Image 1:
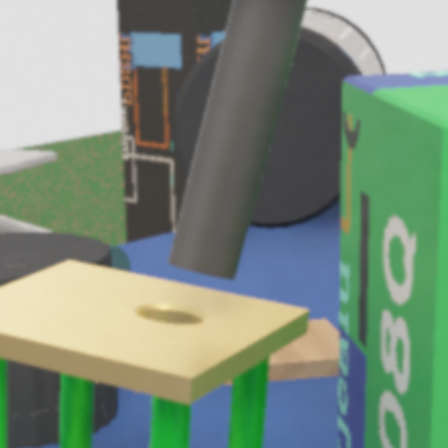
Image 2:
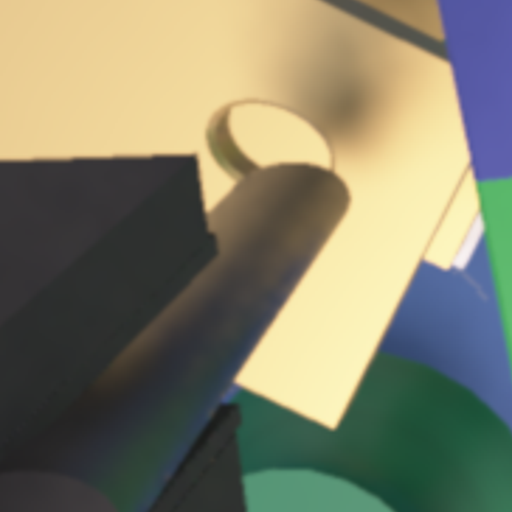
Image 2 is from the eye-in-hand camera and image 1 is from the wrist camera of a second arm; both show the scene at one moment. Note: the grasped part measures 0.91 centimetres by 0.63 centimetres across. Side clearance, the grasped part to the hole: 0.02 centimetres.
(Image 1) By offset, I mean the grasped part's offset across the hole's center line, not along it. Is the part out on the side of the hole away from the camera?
No
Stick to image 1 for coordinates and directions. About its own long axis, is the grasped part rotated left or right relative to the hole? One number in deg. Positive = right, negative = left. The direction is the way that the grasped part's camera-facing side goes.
+30
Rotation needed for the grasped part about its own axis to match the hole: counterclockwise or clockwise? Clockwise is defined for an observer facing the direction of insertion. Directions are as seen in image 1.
Clockwise
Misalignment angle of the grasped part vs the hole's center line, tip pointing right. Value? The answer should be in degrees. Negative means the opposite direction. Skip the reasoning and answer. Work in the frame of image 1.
-11
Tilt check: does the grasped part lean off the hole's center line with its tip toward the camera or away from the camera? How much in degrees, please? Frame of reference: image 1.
Toward, 9°
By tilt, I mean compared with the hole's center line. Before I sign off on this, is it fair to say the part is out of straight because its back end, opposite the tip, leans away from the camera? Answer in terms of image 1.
Yes
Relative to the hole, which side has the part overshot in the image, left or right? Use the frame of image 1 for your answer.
Right
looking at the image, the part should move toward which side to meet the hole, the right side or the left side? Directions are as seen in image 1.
the left side
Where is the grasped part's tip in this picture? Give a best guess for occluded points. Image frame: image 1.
(201, 271)
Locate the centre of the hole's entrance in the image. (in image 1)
(170, 314)
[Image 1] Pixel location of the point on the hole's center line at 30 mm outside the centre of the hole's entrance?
(182, 85)
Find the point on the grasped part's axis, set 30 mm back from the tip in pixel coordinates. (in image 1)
(260, 38)
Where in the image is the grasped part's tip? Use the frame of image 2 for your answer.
(288, 202)
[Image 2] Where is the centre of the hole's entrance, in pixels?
(270, 150)
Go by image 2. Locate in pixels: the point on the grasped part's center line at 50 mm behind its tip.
(123, 406)
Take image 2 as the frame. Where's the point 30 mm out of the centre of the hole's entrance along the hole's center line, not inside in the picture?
(98, 313)
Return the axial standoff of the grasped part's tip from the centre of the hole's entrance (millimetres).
6.6 mm
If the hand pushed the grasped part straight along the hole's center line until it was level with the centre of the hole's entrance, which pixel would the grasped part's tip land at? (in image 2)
(319, 170)
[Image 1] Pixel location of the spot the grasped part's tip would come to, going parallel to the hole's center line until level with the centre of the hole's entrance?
(198, 319)
